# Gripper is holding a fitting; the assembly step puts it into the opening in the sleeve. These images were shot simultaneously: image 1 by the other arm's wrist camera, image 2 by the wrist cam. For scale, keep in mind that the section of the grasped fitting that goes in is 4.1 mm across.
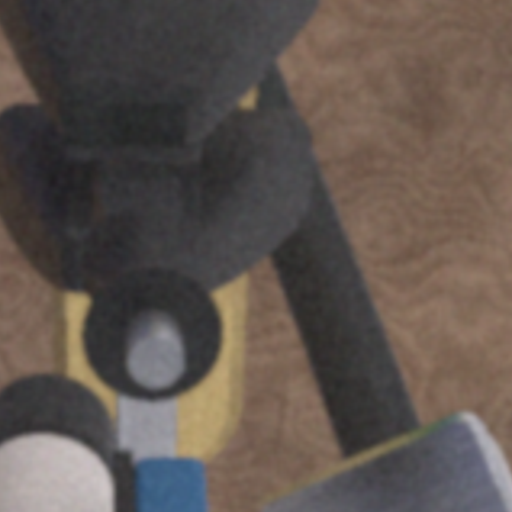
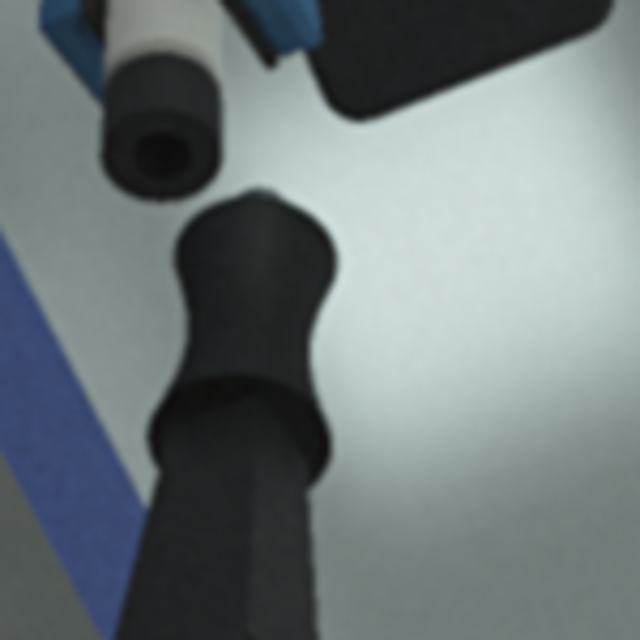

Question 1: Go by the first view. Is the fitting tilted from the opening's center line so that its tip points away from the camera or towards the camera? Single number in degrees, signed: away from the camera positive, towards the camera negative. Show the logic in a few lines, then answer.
Tip at [155, 362]
50 mm back along its center line: [132, 181]
If it were straight, that would be at [146, 120]
The difference has a component of 59.2 px away from the camera
At about 9.73 px/mm, that's 59.2 / 9.73 = 6.1 mm
Its rear end leans asin(6.1 / 50) = 7° that way, so its tip points towards the camera
Answer: -7
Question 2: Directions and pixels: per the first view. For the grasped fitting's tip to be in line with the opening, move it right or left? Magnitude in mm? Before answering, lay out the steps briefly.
Tip at [155, 362], opening at [47, 431]
Gap along the axis ≈ 9.2 mm
Pushed straight in, it lands at [158, 426]
Its miss has a component of 110.9 px right
Scale that way ≈ 14.85 px/mm
Offset = 110.9 / 14.85 = 7.5 mm
Answer: Left, 7.5 mm
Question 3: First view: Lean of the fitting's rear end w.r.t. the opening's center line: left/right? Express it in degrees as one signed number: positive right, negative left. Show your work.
Tip at [155, 362]
50 mm back along its center line: [132, 181]
If it were straight, that would be at [146, 120]
The difference has a component of 11.7 px left
At about 10.24 px/mm, that's 11.7 / 10.24 = 1.1 mm
Its rear end leans asin(1.1 / 50) = 1° that way, so its tip points right
Answer: -1
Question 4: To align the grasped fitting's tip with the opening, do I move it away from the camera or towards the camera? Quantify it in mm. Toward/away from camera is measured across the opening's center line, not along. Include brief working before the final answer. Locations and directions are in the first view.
The first view: tip at [155, 362], opening at [47, 431]
The second view: tip at [260, 210], opening at [161, 157]
Let g be the gap along the axis, d the offset away from the first view's camera, and s the offset to the right in the first view
s ≈ 7.5 mm
In the first view it looks 5.5 mm out along the axis: 0.5 g - 0.86 d + 0.06 s = 5.5
In the second view it looks 6.7 mm across the axis (right is positive): -0.51 d + 0.86 s = 6.7
Solving: g = 9.3 mm, d = -0.5 mm
Answer: Away, 0.5 mm
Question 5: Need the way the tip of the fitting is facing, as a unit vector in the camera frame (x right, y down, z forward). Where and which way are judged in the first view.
[0.03, 0.41, -0.91]
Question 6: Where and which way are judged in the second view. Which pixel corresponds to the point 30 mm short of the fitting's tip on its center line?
[230, 542]
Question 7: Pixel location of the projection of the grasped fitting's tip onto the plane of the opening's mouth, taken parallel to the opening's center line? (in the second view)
[257, 122]
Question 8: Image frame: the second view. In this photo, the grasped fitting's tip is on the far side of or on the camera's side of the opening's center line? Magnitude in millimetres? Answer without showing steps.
Camera's side, 3.1 mm
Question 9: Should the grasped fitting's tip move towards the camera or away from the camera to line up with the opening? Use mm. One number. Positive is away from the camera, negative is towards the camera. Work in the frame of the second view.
3.1
